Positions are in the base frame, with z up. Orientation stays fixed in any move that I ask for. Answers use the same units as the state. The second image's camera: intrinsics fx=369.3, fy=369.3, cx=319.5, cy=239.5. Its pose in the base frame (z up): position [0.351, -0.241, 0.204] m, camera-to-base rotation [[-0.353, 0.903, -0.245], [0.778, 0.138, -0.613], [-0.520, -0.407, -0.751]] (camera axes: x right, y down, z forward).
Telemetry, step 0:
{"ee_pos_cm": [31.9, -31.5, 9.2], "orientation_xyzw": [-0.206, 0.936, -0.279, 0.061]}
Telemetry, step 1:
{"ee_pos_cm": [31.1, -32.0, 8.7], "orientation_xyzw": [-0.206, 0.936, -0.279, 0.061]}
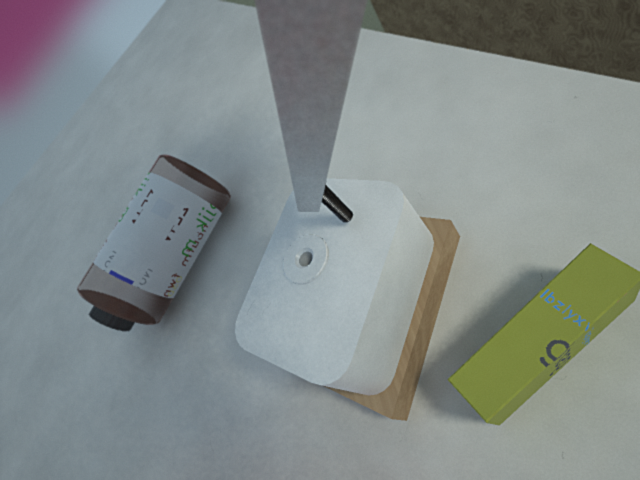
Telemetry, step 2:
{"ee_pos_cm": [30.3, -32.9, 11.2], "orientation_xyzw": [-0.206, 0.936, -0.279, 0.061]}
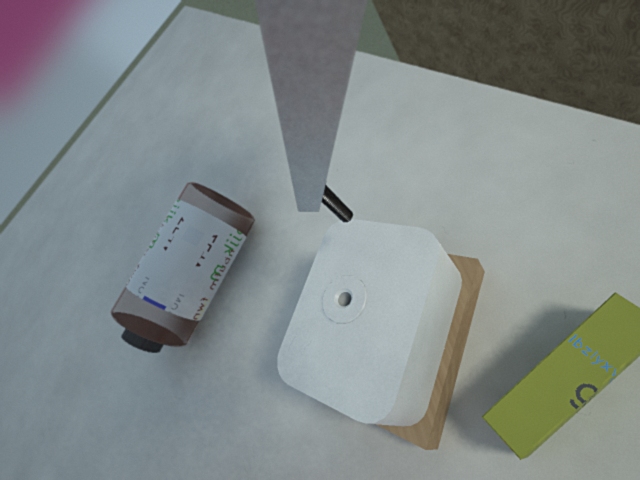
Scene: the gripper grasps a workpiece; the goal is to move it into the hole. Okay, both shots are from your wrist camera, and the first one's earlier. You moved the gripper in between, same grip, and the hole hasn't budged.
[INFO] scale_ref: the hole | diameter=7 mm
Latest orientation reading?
[-0.206, 0.936, -0.279, 0.061]
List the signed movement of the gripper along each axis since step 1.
[-0.8, -0.9, 2.5]
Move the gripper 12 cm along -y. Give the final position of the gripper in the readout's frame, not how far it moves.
[30.3, -44.9, 11.2]
